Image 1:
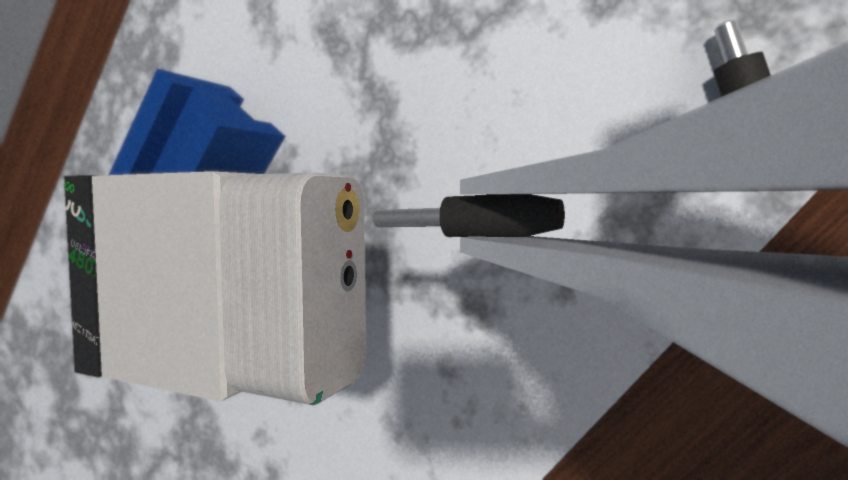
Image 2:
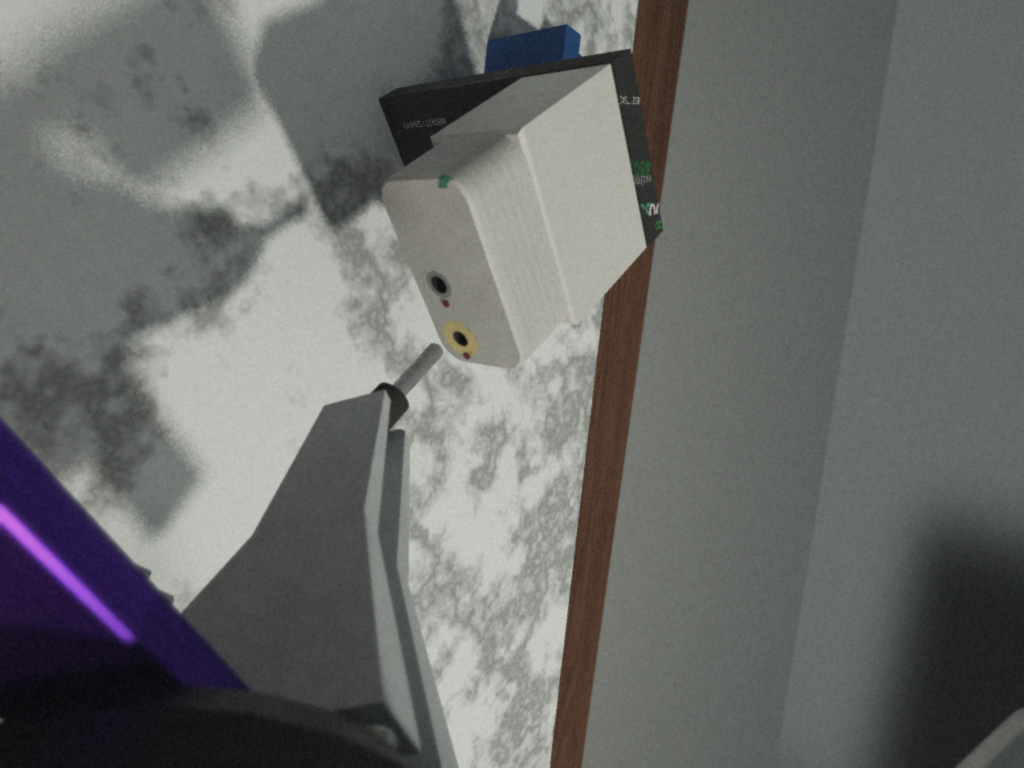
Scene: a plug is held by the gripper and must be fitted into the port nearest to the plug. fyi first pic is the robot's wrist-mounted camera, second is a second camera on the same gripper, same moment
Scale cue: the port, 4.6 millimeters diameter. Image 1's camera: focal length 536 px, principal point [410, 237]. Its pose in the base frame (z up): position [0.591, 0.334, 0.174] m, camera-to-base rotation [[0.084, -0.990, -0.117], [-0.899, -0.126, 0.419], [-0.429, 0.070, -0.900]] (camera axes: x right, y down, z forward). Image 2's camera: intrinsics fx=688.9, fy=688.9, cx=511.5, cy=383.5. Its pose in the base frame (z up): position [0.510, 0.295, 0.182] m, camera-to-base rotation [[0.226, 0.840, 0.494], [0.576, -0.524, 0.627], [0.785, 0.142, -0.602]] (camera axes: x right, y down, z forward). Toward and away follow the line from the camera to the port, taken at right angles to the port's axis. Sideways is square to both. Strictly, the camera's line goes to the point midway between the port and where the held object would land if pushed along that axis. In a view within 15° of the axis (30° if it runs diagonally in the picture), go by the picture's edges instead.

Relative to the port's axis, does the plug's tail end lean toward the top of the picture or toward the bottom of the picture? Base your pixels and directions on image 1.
up
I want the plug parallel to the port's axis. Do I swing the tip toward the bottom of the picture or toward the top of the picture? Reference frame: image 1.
up
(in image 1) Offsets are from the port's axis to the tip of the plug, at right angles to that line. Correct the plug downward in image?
No
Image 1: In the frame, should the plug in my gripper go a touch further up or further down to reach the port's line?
up
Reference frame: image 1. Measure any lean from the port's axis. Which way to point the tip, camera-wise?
Toward the camera.
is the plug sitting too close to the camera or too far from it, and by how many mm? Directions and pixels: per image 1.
too far from the camera, 0.9 mm
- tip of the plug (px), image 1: [376, 218]
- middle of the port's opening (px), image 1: [347, 209]
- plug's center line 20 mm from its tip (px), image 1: [456, 216]
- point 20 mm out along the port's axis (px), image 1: [427, 209]
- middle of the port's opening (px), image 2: [460, 338]
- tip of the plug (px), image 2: [437, 347]
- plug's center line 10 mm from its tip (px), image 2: [413, 374]
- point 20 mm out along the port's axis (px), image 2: [408, 388]
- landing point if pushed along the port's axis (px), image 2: [455, 331]
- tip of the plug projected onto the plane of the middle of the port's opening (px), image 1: [349, 218]
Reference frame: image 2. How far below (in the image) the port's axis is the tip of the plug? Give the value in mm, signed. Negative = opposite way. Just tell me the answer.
-2.2
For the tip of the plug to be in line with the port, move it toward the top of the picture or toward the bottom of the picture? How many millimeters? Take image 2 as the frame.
2.2 mm down
